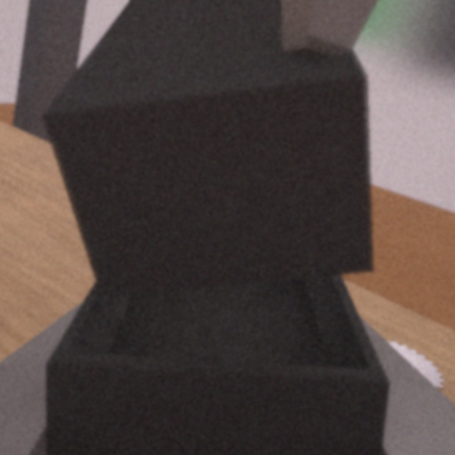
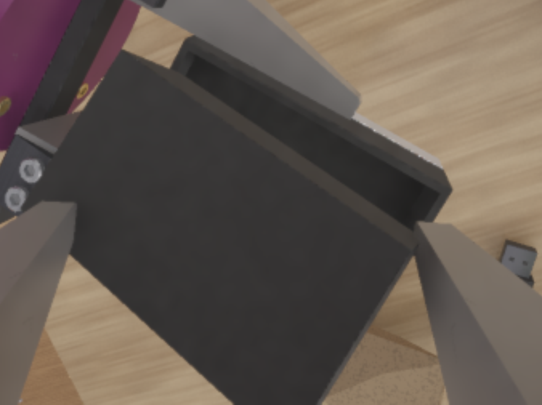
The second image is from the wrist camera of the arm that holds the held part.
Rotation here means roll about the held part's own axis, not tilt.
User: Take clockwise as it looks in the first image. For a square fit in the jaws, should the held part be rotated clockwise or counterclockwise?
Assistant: counterclockwise
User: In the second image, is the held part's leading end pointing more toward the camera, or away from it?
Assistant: away
